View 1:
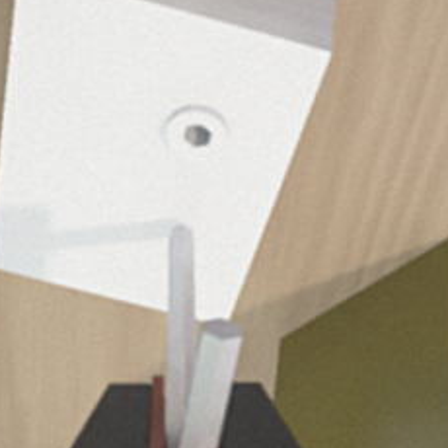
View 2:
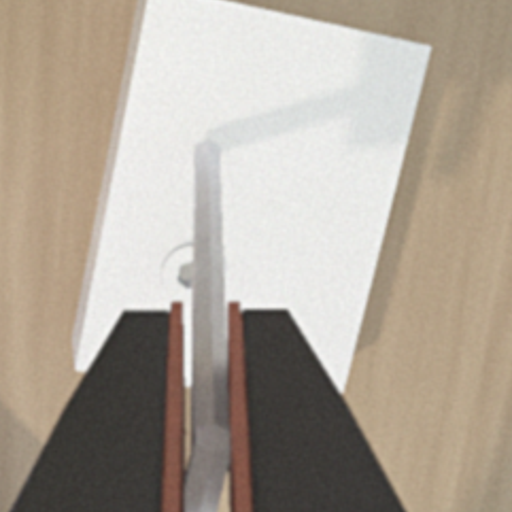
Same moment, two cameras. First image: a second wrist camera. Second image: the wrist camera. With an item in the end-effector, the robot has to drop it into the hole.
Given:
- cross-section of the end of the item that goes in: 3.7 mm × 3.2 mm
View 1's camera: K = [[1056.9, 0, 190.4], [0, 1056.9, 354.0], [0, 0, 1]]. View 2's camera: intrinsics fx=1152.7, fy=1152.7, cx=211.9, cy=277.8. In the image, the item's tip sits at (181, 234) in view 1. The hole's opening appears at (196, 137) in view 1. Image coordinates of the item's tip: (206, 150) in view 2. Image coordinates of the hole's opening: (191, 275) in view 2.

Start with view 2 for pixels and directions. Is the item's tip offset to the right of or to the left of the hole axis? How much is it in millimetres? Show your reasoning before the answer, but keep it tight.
Leading end at (206, 150), hole at (191, 275)
Gap along the axis ≈ 0.6 mm
Pushed straight in, it lands at (205, 150)
Its miss has a component of 14.6 px to the right
Scale that way ≈ 7.56 px/mm
Offset = 14.6 / 7.56 = 1.9 mm
Answer: 1.9 mm right
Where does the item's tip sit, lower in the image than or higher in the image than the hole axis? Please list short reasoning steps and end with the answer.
Leading end at (206, 150), hole at (191, 275)
Gap along the axis ≈ 0.6 mm
Pushed straight in, it lands at (205, 150)
Its miss has a component of 125.0 px toward the top of the picture
Scale that way ≈ 7.46 px/mm
Offset = 125.0 / 7.46 = 16.8 mm
Answer: higher
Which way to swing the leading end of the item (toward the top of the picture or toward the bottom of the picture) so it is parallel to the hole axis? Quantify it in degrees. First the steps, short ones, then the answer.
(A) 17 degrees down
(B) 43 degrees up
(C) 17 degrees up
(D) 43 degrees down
Leading end at (206, 150)
50 mm back along its center line: (209, 394)
If it were straight, that would be at (291, 243)
The difference has a component of 155.7 px toward the bottom of the picture
At about 10.6 px/mm, that's 155.7 / 10.6 = 14.7 mm
Its rear end leans asin(14.7 / 50) = 17° that way, so its leading end points toward the top of the picture
Answer: A
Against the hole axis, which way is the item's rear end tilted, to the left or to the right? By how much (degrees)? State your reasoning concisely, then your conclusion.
Leading end at (206, 150)
50 mm back along its center line: (209, 394)
If it were straight, that would be at (291, 243)
The difference has a component of 74.9 px to the left
At about 10.96 px/mm, that's 74.9 / 10.96 = 6.8 mm
Its rear end leans asin(6.8 / 50) = 8° that way, so its leading end points to the right
Answer: 8 degrees left
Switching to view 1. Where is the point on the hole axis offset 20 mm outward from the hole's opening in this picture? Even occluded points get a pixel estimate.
(174, 244)
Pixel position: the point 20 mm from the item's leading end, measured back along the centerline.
(181, 306)
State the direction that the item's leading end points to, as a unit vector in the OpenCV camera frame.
[-0.01, -0.54, 0.84]
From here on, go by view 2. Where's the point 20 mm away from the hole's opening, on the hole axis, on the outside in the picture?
(215, 321)
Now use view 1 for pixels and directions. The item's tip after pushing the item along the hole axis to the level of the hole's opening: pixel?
(182, 231)
